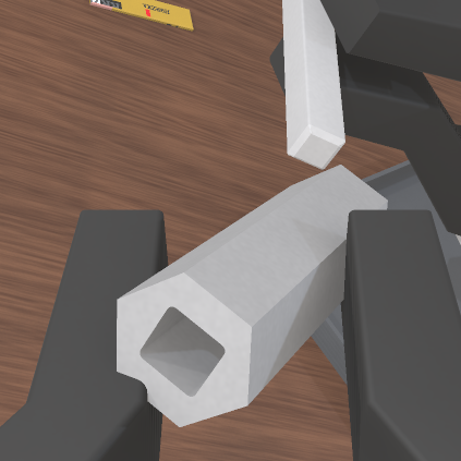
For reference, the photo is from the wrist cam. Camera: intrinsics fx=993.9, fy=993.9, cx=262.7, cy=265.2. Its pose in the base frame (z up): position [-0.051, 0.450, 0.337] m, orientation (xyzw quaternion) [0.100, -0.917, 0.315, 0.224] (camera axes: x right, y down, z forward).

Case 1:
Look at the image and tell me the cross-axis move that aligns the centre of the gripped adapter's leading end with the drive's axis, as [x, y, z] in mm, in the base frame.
[2.9, 0.0, 0.4]

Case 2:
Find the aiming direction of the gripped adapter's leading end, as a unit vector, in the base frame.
[-0.53, -0.80, -0.29]

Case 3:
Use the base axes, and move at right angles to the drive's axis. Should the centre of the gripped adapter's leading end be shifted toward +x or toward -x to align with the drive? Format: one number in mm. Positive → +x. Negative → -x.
2.9

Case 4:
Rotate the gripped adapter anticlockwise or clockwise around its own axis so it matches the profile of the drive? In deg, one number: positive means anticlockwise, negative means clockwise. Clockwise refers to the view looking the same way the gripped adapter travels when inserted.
-1

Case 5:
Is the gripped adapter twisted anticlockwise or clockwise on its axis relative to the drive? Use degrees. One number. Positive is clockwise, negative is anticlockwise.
-1

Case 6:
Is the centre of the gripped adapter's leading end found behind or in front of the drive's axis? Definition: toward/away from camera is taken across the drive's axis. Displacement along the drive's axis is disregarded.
behind

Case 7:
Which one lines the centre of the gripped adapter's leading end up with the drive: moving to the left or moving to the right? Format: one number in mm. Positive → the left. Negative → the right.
2.1

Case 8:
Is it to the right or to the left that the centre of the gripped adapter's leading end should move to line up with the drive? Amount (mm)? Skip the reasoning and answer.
2.1 mm left

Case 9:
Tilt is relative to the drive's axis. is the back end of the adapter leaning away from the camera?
no

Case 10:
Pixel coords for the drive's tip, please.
(316, 151)

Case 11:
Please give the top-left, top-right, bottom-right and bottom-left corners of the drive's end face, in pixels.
(310, 131), (341, 145), (322, 170), (291, 156)

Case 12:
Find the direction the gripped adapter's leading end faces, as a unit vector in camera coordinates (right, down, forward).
[0.36, -0.29, 0.88]

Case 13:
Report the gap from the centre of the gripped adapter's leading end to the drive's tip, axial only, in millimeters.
12.5

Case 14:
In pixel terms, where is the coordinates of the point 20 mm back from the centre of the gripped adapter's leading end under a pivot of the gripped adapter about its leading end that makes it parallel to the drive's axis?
(346, 333)

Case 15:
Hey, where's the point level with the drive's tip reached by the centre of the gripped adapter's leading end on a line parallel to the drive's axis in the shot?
(332, 160)
